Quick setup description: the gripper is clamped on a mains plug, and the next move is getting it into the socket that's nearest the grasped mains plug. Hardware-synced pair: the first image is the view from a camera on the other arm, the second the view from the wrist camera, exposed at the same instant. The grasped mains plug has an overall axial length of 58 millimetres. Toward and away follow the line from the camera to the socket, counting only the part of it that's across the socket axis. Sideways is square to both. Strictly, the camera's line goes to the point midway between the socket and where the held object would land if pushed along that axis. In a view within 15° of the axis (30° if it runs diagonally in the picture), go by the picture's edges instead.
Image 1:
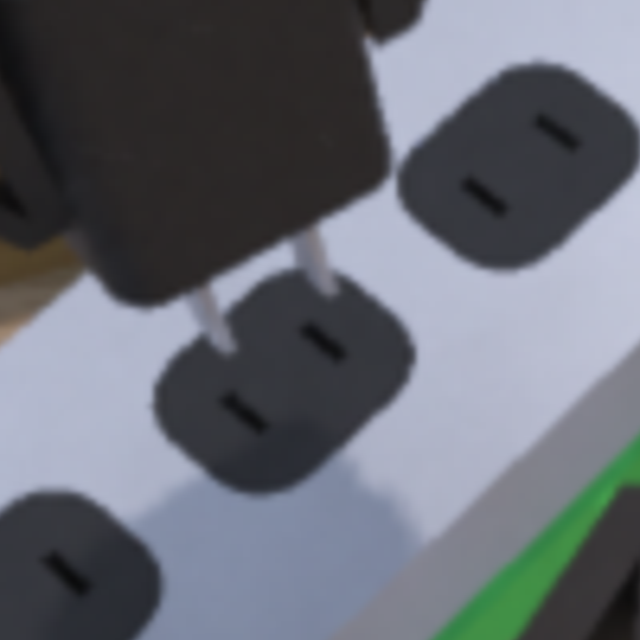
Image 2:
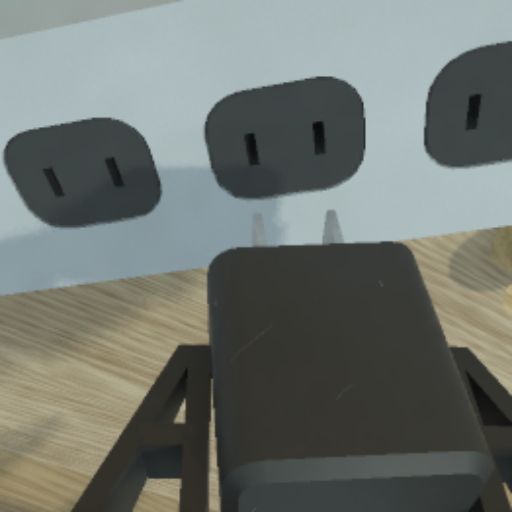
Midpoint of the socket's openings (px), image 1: [284, 377]
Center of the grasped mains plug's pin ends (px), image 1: [267, 306]
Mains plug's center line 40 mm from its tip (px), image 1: [164, 19]
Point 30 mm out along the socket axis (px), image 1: [216, 228]
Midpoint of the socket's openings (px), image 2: [285, 144]
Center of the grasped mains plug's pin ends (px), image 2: [292, 226]
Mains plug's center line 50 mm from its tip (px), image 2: [341, 459]
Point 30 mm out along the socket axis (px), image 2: [292, 257]
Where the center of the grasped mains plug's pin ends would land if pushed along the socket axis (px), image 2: [287, 159]
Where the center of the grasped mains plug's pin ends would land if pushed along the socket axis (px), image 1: [305, 393]
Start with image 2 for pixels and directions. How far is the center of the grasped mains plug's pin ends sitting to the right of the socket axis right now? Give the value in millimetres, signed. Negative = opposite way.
0.3
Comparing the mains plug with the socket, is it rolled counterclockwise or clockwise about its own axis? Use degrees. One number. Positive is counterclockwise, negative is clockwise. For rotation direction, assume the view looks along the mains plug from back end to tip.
-11
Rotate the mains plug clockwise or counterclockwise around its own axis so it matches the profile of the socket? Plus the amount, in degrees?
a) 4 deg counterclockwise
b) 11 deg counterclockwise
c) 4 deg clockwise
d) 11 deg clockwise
b
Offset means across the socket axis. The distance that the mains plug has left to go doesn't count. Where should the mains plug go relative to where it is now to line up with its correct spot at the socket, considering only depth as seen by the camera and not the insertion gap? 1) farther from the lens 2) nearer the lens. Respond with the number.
2
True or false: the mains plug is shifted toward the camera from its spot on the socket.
False
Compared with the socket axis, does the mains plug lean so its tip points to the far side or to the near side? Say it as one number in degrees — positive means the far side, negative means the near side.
5
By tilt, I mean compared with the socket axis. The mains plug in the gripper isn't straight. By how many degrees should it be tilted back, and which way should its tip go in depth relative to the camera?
5°, tip toward the camera
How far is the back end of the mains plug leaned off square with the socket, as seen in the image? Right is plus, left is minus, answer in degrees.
5°
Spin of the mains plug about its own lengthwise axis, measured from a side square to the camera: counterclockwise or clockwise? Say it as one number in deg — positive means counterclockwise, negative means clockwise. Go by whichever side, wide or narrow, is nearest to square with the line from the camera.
-15
